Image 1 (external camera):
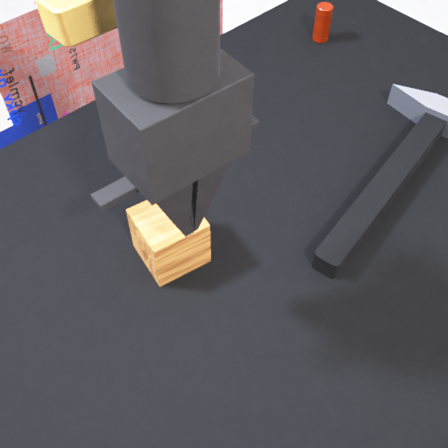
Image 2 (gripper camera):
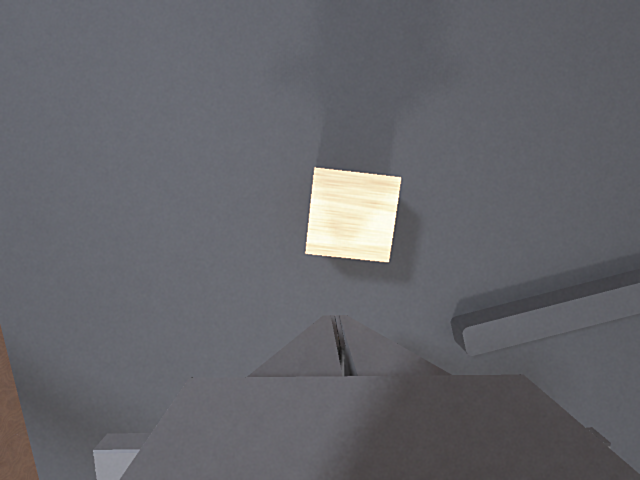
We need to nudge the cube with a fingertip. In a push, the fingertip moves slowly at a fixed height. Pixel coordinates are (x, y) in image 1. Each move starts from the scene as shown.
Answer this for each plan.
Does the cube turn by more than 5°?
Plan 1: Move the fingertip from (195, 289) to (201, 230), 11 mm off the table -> Yes
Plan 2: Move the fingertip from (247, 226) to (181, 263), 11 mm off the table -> Yes
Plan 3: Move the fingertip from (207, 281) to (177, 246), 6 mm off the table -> Yes
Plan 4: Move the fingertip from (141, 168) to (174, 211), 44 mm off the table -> Yes
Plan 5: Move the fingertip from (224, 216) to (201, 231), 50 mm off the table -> Yes
